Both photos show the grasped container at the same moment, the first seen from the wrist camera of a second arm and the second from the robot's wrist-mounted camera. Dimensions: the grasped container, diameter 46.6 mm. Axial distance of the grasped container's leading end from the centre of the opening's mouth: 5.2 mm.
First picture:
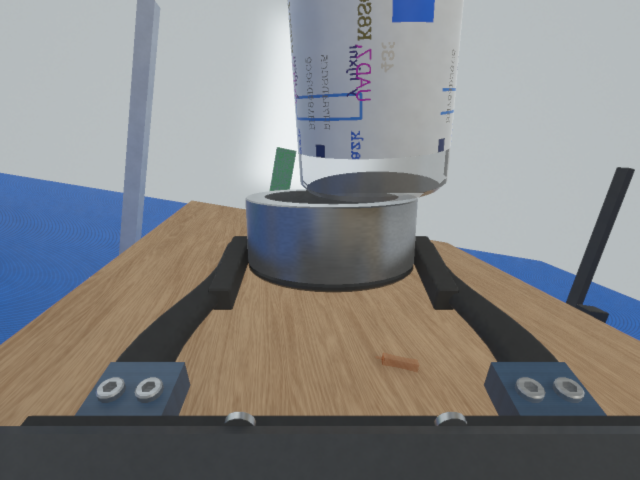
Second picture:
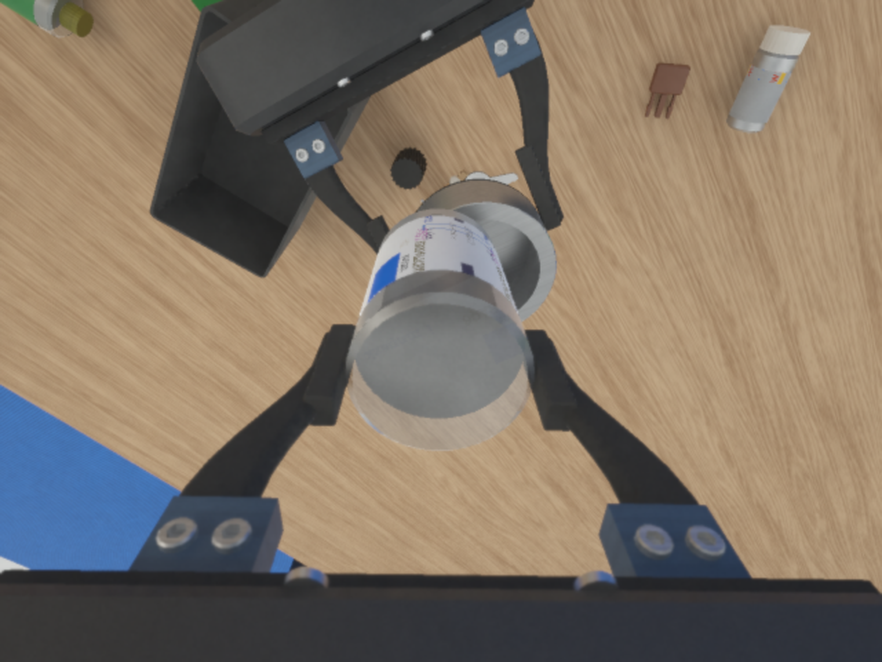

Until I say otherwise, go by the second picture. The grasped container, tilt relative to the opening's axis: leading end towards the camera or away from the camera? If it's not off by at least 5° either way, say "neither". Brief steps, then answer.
If it were straight, the grasped container would be seen about 30° from end-on
It's seen about 21° from end-on
Its rear end leans 30 - 21 = 9° towards the camera, so its leading end points away from the camera
Answer: away
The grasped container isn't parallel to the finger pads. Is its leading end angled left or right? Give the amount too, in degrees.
0°
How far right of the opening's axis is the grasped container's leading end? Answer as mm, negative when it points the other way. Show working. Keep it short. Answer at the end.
Leading end at (437, 267), opening at (480, 275)
Gap along the axis ≈ 5.2 mm
Pushed straight in, it lands at (436, 260)
Its miss has a component of 41.0 px left
Scale that way ≈ 2.49 px/mm
Offset = 41.0 / 2.49 = 16.5 mm
Answer: -16.5
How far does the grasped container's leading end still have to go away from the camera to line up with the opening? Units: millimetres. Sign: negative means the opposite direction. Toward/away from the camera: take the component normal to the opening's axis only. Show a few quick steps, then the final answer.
The second picture: leading end at (437, 267), opening at (480, 275)
The first picture: leading end at (371, 184), opening at (331, 195)
Let g be the gap along the axis, d the offset away from the second picture's camera, and s the offset to the right in the second picture
s ≈ -16.5 mm
In the second picture it looks -6.6 mm out along the axis: 0.52 g + 0.85 d + 0.07 s = -6.6
In the first picture it looks 3.7 mm out along the axis: 0.99 g + 0.1 d + 0.03 s = 3.7
Solving: g = 5.2 mm, d = -9.6 mm
Answer: 9.6
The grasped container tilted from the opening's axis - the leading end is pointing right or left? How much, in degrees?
0°
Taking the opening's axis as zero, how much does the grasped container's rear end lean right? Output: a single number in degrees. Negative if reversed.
0
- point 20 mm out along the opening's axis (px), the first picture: (331, 139)
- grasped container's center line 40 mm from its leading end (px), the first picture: (372, 45)
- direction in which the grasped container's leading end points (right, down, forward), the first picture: [0.05, 0.93, 0.37]
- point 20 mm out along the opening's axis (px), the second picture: (485, 303)
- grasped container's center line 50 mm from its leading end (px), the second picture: (438, 327)
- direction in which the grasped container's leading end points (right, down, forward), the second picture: [-0.02, -0.47, 0.88]
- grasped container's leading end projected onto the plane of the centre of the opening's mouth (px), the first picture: (371, 200)
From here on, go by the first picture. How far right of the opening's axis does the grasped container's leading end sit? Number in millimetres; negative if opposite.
14.0
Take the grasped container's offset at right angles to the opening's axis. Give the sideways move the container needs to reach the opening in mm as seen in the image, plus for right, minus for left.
-14.0 mm
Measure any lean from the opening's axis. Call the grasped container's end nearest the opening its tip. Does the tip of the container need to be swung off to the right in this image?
No.
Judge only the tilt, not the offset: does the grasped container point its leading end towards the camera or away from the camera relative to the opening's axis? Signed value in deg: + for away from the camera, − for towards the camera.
9
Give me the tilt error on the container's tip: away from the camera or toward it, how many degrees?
Away from the camera, 9°
